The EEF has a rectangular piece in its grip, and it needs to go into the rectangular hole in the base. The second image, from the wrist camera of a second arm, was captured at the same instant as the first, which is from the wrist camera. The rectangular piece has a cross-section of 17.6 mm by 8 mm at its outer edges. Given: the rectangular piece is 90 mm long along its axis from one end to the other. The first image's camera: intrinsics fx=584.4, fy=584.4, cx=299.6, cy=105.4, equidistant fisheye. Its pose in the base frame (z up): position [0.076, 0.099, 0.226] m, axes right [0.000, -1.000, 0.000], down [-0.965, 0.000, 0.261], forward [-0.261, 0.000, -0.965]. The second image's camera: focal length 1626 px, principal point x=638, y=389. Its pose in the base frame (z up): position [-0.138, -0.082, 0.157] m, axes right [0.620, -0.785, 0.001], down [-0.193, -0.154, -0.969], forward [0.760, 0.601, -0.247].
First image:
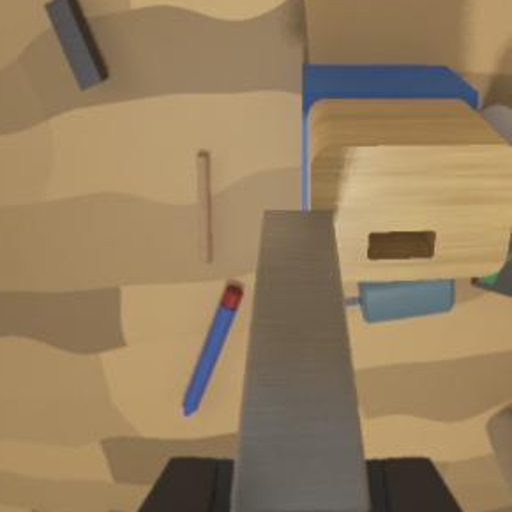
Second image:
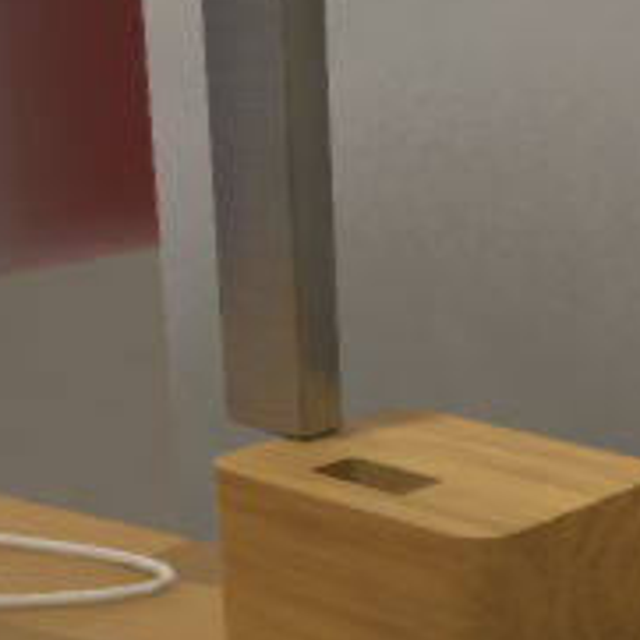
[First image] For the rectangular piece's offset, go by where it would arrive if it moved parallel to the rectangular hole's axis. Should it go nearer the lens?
No
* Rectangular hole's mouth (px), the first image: x=401, y=245
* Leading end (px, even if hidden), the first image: x=297, y=222
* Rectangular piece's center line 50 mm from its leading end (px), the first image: x=298, y=346
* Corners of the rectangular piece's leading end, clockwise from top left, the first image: x=267, y=212, x=328, y=212, x=328, y=233, x=267, y=233
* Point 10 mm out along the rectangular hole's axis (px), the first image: x=408, y=264
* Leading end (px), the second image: x=284, y=428
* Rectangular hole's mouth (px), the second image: x=375, y=475
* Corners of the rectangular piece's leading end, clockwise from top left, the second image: x=233, y=423, x=266, y=414, x=335, y=433, x=303, y=442
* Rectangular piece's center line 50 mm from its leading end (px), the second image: x=266, y=80
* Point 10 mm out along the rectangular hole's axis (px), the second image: x=372, y=402
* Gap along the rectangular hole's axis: 0.2 mm
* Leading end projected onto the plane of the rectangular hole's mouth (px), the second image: x=284, y=429
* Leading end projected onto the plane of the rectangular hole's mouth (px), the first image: x=297, y=222
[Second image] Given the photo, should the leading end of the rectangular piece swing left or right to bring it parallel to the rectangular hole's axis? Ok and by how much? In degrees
0°
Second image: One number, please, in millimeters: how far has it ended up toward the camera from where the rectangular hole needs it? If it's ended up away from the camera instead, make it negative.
-25.2 mm
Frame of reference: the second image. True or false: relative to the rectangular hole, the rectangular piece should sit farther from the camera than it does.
False
